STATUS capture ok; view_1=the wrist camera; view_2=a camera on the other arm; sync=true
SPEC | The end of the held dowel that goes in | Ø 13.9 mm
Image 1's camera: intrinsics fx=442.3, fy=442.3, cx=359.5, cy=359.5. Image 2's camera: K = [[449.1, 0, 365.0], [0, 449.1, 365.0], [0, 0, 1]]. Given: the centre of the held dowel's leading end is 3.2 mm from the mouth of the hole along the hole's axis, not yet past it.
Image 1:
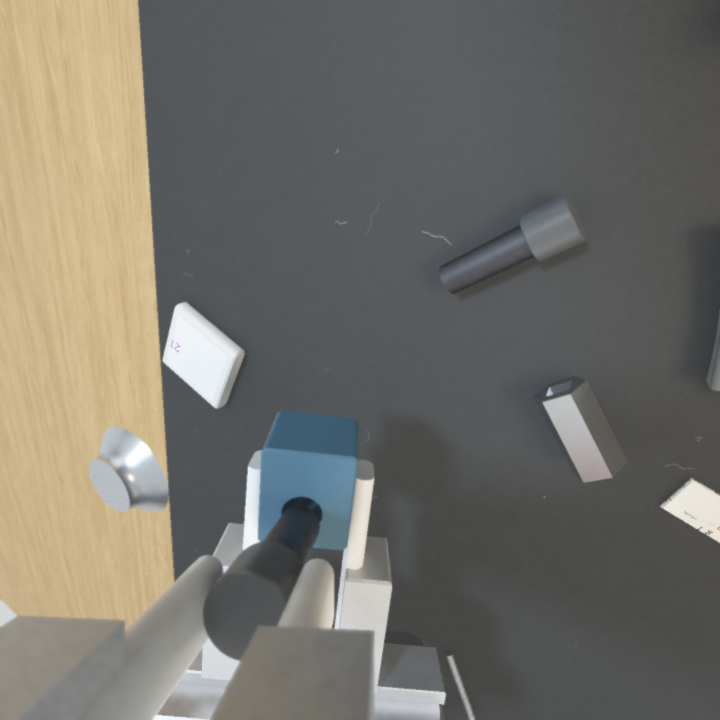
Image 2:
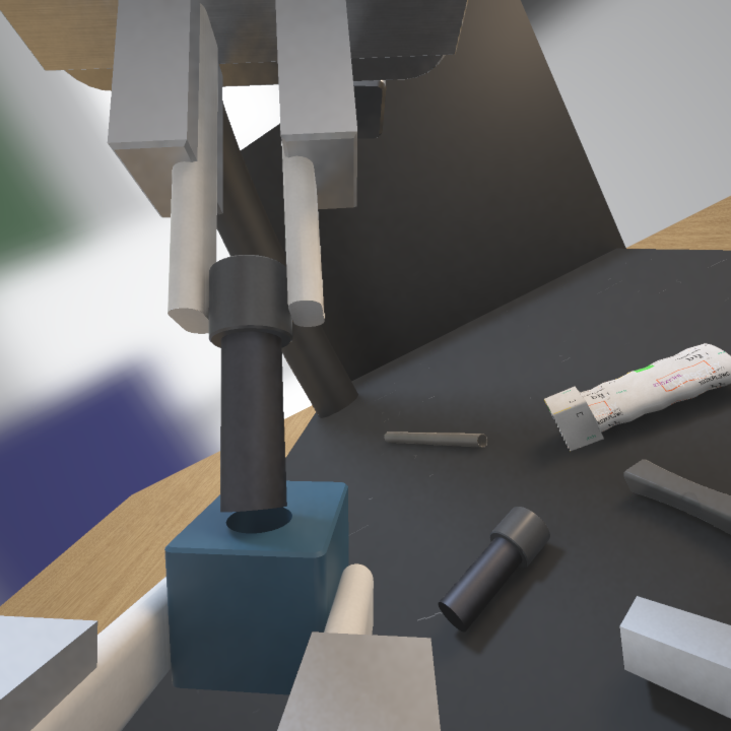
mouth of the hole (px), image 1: (301, 514)
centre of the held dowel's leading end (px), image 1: (299, 526)
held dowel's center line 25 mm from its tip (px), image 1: (281, 557)
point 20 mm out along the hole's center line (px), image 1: (293, 557)
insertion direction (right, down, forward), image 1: [0.01, -0.33, 0.95]
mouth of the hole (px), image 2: (259, 518)
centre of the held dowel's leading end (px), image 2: (254, 509)
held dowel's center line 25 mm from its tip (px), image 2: (252, 394)
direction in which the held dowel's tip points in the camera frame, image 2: [0.08, 0.96, -0.25]
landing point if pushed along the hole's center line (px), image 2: (254, 523)
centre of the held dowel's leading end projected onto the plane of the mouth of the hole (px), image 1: (300, 520)

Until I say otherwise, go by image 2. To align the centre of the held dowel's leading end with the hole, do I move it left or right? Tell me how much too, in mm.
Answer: 1.1 mm right

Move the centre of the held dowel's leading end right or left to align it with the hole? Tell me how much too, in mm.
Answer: 1.1 mm right

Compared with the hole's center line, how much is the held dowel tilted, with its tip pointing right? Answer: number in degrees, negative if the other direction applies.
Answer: -1

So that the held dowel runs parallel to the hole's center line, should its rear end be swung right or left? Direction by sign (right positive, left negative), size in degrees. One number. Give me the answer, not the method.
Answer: -1

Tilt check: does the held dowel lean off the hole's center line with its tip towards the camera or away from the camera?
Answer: towards

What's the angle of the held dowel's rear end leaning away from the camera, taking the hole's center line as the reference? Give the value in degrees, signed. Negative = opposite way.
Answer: 21

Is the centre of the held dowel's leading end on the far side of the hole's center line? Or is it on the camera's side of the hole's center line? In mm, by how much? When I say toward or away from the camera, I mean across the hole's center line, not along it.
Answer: 2.3 mm to the camera's side

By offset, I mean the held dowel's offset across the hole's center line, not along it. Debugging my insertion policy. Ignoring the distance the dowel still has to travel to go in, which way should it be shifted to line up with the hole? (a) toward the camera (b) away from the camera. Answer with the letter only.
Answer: b

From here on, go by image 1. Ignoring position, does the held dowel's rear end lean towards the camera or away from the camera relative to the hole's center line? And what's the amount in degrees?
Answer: 19° towards

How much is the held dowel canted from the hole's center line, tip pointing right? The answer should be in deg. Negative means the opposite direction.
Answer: 8

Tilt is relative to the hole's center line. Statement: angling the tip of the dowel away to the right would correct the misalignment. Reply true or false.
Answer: false
